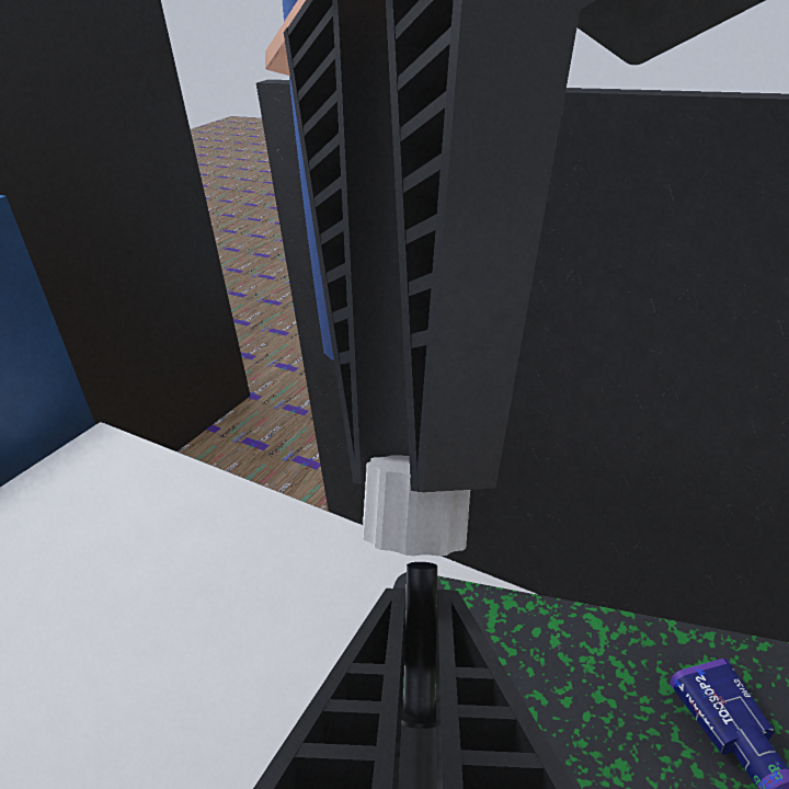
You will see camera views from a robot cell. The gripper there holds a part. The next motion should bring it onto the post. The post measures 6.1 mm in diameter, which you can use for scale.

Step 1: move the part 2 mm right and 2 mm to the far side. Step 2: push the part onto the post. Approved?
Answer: No. Tilt the part's tail end 2.8° left and 5.0° to the far side, pivoting on its leading end. Then make that move, and slide it straight on.
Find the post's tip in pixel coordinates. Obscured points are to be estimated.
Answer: (422, 565)
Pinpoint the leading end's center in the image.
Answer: (414, 539)
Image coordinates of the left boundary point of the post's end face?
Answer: (406, 564)
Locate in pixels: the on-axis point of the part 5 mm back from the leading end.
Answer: (416, 514)
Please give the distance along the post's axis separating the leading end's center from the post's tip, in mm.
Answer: 5
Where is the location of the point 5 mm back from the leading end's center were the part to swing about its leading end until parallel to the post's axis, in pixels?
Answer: (415, 513)
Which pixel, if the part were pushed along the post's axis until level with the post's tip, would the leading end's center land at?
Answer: (414, 567)
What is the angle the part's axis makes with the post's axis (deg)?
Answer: 5.7
